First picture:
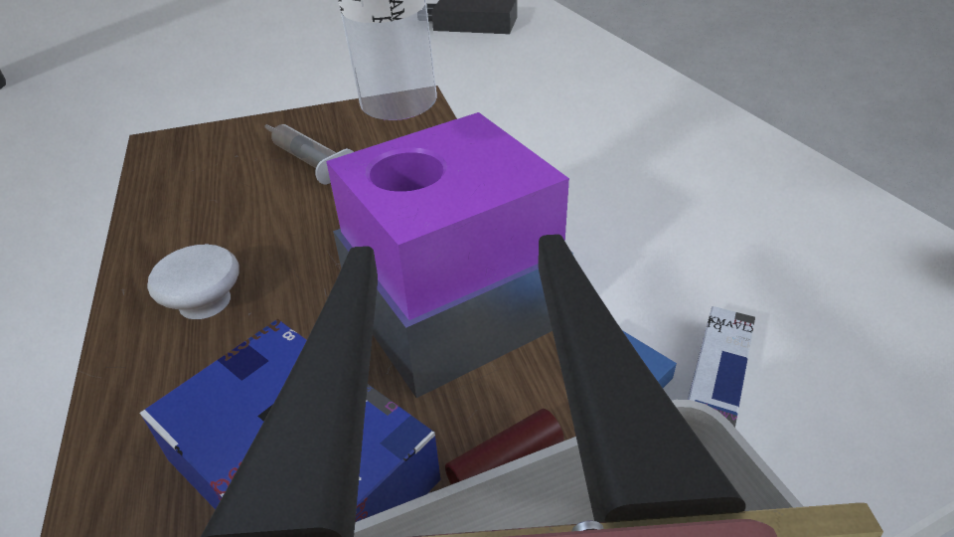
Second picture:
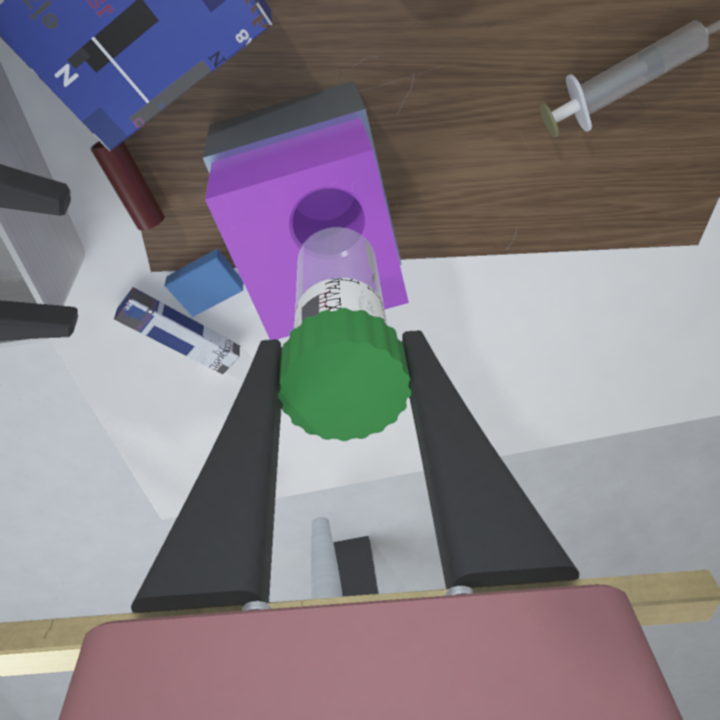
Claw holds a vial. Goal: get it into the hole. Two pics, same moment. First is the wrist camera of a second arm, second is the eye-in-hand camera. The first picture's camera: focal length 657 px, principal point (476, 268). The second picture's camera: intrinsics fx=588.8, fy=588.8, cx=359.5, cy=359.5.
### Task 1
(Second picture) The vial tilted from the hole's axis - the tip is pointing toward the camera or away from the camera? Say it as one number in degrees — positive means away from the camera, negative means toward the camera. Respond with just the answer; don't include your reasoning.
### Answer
+3.0
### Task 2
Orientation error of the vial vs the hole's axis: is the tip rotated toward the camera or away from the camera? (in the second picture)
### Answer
away
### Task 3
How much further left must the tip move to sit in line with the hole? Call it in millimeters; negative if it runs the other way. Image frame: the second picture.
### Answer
0
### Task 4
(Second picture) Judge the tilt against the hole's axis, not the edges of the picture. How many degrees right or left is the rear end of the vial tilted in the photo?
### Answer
3.3° left.
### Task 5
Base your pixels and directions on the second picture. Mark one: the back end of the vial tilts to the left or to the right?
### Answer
left
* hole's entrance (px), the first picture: (406, 168)
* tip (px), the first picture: (398, 101)
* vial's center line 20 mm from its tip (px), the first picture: (390, 48)
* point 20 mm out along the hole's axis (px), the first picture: (400, 121)
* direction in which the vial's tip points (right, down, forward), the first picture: [0.06, 0.71, 0.70]
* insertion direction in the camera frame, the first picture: [0.03, 0.76, 0.65]
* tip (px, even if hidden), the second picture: (336, 262)
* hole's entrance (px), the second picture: (329, 224)
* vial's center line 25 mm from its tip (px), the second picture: (339, 299)
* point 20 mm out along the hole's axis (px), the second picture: (334, 250)
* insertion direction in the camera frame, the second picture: [-0.13, -0.64, 0.76]
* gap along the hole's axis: 28 mm
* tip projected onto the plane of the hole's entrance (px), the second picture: (329, 225)
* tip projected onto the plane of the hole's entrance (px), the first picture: (406, 168)
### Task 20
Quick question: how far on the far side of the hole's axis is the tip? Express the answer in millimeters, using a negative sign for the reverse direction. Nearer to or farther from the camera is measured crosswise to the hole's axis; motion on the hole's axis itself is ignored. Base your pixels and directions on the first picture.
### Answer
0
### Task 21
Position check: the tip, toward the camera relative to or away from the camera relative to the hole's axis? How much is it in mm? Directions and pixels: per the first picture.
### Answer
0 mm
